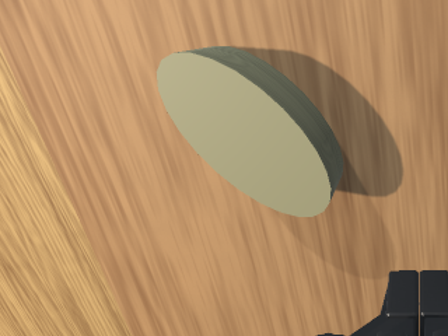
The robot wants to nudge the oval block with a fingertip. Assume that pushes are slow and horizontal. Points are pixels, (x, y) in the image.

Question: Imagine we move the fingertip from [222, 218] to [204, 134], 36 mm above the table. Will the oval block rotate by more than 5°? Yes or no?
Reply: Yes
